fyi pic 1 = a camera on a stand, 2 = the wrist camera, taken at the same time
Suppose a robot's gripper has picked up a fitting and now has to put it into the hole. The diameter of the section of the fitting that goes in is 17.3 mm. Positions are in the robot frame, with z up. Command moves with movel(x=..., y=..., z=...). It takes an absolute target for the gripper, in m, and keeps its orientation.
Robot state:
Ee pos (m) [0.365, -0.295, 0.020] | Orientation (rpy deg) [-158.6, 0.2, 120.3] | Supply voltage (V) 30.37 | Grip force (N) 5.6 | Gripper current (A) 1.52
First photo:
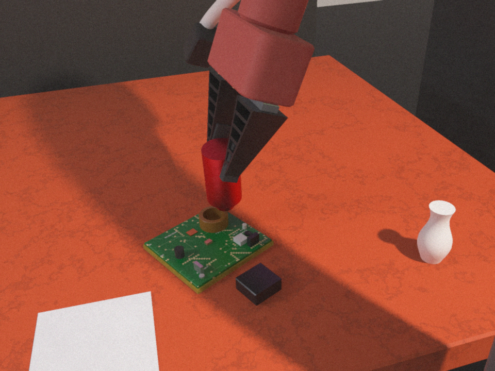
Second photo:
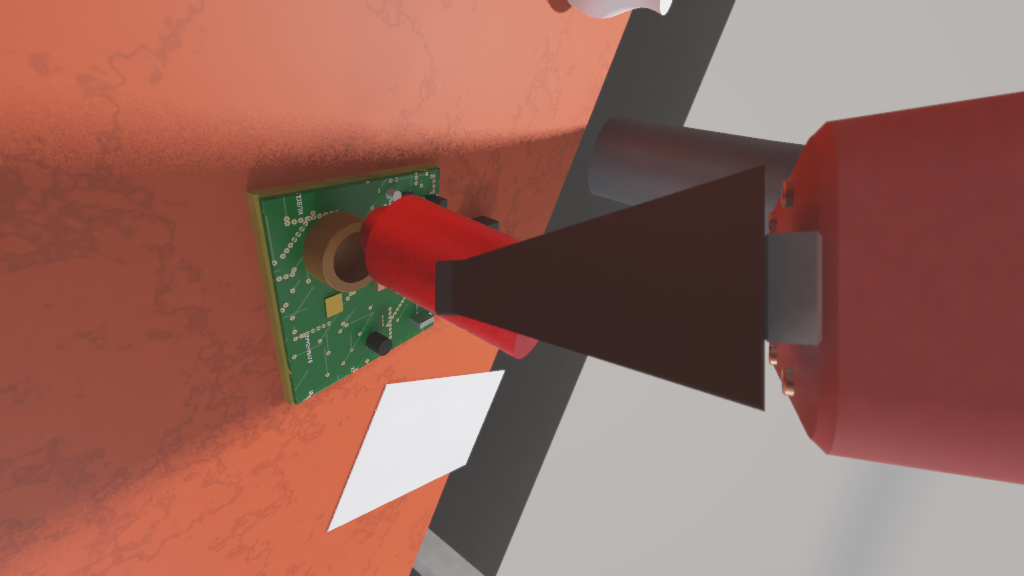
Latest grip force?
5.6 N
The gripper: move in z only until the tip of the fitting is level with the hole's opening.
movel(x=0.365, y=-0.295, z=0.014)
